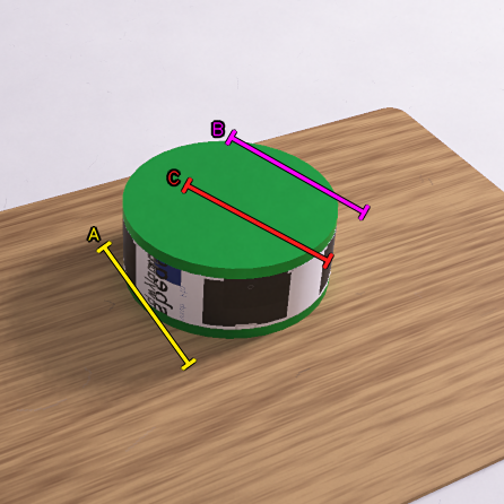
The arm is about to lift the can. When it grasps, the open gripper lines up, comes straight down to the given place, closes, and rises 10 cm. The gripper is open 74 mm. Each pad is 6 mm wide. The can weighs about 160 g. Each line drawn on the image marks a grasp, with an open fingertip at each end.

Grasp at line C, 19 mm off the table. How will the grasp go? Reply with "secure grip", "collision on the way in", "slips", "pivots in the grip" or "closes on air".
collision on the way in
